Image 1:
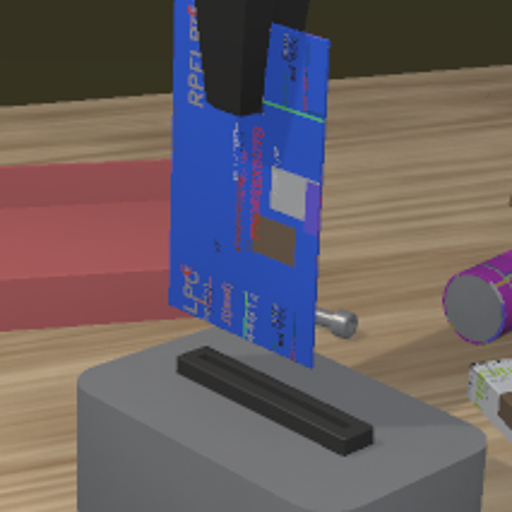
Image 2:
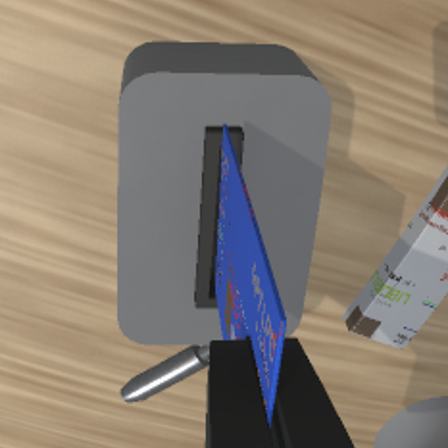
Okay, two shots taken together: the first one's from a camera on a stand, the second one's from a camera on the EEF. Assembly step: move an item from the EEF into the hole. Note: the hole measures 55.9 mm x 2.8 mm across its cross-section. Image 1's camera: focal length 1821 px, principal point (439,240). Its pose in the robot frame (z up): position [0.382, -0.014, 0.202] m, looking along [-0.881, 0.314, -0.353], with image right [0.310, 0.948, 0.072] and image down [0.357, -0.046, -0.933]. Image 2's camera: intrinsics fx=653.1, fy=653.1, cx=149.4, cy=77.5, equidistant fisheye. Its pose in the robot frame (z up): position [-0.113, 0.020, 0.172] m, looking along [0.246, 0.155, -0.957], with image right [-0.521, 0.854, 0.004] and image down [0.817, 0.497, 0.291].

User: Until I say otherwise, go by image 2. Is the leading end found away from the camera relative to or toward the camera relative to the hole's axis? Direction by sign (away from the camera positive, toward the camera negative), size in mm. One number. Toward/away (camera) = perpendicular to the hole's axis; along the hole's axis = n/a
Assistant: -12.1

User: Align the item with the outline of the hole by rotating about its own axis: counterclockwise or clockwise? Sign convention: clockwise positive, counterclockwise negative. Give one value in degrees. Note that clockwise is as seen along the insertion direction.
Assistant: 1

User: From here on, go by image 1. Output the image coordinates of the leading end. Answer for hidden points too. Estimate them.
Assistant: (238,335)

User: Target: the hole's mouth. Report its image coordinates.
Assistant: (272,389)

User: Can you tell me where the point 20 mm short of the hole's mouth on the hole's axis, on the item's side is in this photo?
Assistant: (275,319)

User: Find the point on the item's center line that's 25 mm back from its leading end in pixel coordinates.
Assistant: (241,247)

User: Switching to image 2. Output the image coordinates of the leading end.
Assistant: (220,211)

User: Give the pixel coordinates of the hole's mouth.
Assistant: (218,227)

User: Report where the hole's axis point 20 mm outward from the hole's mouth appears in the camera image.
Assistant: (225,262)

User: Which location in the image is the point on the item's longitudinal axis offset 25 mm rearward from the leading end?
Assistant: (230,257)

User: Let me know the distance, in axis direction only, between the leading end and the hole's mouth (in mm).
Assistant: 11.6 mm

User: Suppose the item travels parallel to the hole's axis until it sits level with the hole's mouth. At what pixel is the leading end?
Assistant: (216,193)

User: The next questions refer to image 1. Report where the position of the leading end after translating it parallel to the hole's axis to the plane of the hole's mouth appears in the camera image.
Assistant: (237,375)
